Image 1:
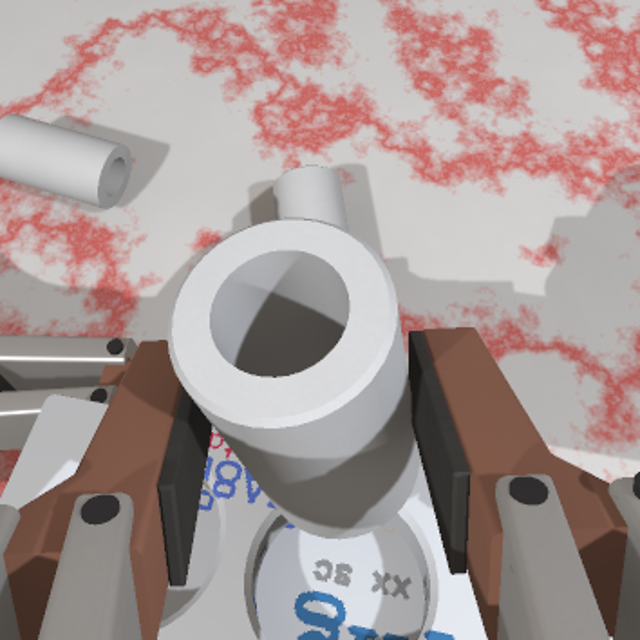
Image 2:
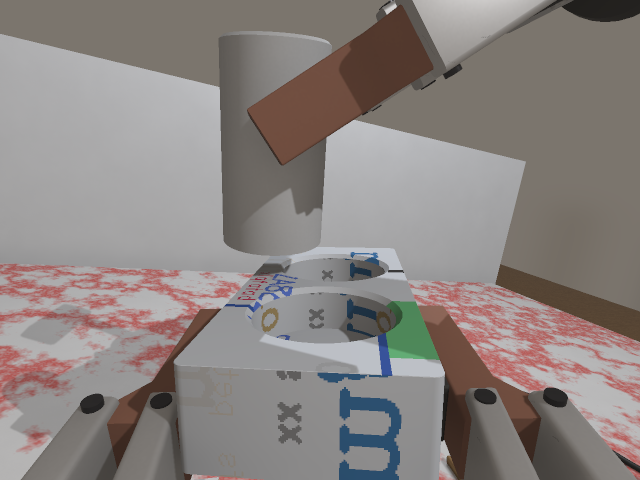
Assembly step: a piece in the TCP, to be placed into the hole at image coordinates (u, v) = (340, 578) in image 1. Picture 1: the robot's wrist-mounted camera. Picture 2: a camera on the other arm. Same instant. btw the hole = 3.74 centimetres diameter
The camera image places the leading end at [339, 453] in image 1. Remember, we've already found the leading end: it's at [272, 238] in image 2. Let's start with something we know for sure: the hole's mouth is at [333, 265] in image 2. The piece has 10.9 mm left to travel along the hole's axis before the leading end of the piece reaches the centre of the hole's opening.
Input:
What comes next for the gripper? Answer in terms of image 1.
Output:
Swing the piece's rear end 8 deg right and 3 deg away from the camera, pivoting on its leading end. Shift the piece 1.5 mm right and 22.2 mm towards the camera. Then slide it straight in.
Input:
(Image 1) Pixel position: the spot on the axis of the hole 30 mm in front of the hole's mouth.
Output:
[343, 537]
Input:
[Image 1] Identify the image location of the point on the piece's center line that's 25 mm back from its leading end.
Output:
[321, 410]
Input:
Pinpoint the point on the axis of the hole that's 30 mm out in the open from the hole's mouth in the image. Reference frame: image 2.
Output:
[334, 184]
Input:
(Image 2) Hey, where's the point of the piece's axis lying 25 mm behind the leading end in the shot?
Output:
[273, 168]
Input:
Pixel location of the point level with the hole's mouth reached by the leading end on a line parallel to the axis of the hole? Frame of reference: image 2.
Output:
[273, 267]
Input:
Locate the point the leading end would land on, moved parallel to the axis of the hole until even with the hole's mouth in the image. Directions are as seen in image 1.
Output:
[338, 471]
